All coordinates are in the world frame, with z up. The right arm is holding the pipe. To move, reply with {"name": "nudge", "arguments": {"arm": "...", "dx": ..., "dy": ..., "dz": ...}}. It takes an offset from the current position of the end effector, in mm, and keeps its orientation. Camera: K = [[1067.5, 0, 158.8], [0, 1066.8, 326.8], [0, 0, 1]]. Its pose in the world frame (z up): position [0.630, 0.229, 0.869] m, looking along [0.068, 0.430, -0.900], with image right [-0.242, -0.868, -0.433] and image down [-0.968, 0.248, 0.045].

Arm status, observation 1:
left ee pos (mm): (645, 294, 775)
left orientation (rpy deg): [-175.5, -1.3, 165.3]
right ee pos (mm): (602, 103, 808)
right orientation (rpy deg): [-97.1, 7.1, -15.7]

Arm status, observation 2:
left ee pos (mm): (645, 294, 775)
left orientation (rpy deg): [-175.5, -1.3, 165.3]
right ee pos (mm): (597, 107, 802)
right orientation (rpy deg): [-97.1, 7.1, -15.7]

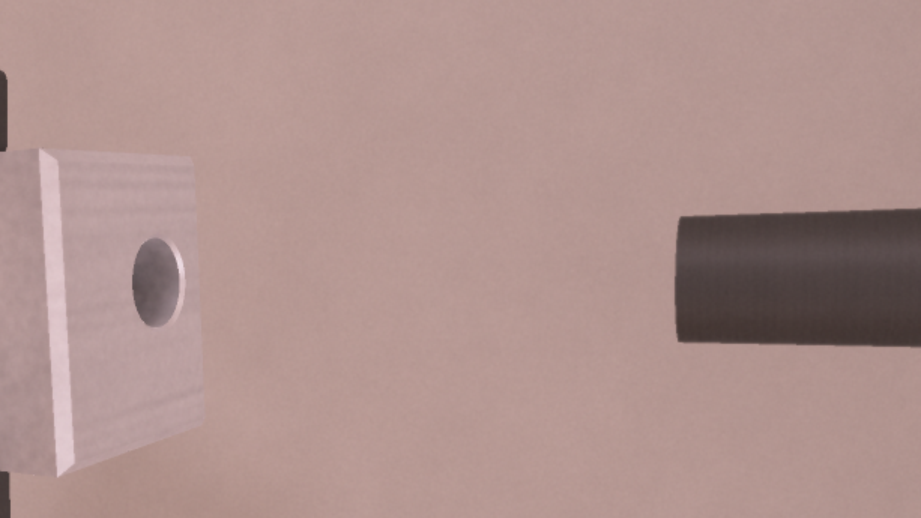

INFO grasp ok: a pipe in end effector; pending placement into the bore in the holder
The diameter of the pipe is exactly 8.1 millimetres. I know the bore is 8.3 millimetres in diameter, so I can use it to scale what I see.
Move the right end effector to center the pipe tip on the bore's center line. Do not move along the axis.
{"name": "nudge", "arguments": {"arm": "right", "dx": 0, "dy": -1, "dz": -7}}
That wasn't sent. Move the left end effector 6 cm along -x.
{"name": "nudge", "arguments": {"arm": "left", "dx": -60, "dy": 0, "dz": 0}}
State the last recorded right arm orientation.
[-97.1, 7.1, -15.7]
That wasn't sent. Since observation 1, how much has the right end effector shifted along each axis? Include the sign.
(-5, 4, -6)
